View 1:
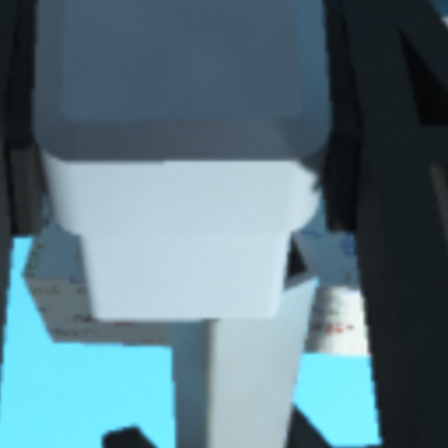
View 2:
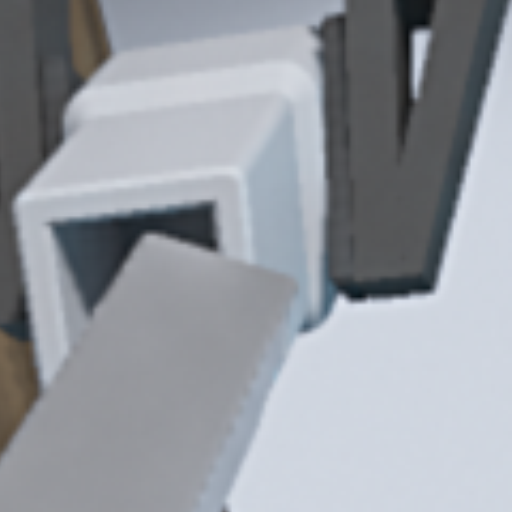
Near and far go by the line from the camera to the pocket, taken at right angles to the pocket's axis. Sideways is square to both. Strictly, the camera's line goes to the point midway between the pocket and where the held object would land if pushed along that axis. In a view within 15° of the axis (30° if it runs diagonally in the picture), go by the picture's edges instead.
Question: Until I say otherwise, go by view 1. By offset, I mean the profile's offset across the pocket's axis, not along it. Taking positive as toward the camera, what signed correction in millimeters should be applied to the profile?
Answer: +1 mm
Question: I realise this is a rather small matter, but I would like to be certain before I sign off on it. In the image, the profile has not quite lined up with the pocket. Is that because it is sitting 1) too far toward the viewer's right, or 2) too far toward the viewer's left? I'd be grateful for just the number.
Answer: 1
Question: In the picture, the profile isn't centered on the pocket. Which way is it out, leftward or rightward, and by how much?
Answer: Rightward, 5 mm
